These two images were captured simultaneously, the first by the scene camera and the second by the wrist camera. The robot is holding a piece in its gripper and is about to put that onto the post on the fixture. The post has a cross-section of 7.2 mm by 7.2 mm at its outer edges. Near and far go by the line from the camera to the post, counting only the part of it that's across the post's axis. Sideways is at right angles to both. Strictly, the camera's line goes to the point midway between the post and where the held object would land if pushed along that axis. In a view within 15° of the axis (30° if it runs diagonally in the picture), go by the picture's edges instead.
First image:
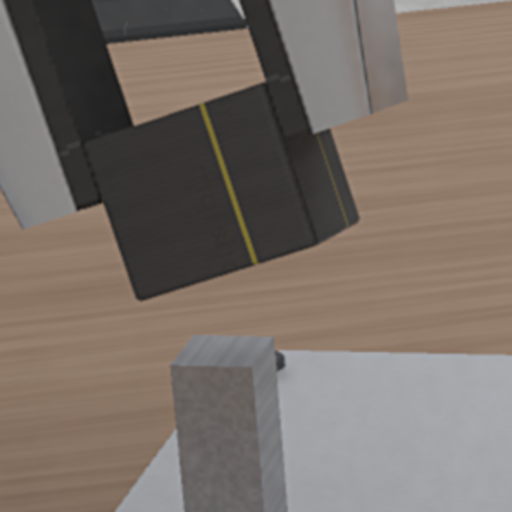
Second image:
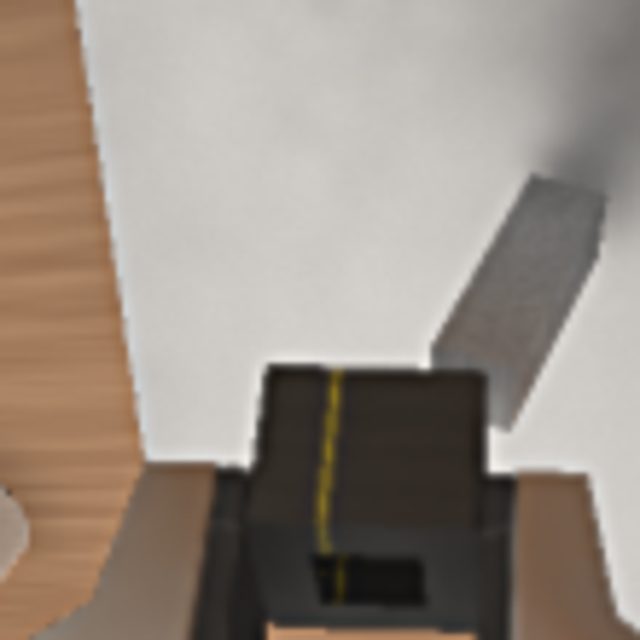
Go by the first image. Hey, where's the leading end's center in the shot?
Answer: [251, 261]
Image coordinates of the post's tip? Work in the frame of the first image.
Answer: [222, 350]
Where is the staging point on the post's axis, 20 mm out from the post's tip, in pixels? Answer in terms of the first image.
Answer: [202, 123]
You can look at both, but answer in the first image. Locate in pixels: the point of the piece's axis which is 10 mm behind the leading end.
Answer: [212, 145]
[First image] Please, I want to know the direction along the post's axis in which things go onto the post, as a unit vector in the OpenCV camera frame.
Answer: [0.07, 0.93, 0.35]
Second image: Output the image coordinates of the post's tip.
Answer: [472, 389]
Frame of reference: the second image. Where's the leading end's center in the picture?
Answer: [383, 426]
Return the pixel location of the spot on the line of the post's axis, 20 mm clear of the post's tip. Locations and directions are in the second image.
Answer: [377, 566]
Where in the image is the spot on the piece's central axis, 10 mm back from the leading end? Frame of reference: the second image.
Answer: [373, 539]
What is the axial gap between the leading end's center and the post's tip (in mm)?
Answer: 9.0
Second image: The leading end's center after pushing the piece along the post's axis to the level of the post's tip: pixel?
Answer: [426, 352]
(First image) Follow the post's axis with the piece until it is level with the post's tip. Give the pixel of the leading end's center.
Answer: [260, 362]
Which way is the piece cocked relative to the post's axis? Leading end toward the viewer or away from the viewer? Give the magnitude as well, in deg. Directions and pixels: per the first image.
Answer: 15.9° toward
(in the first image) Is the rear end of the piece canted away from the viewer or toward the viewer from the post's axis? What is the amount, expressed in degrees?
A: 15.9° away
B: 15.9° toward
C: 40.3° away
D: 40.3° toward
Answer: A
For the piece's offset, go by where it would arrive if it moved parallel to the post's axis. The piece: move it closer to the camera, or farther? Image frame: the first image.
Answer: Farther
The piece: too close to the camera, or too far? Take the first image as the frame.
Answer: Too close
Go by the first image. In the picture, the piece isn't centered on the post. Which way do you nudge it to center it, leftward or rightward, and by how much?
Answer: Leftward, 3.1 mm
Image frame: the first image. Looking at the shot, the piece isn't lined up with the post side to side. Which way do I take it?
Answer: Left
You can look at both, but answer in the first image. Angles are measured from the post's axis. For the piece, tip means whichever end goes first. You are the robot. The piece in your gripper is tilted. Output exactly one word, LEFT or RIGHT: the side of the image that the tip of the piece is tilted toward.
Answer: RIGHT
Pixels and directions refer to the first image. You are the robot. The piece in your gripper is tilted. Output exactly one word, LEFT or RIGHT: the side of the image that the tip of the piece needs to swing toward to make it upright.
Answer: LEFT
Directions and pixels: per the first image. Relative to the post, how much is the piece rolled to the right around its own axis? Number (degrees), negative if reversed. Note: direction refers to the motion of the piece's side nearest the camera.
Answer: 2.2
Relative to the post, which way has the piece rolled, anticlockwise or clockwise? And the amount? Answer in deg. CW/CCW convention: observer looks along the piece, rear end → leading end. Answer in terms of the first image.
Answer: 2.2° anticlockwise
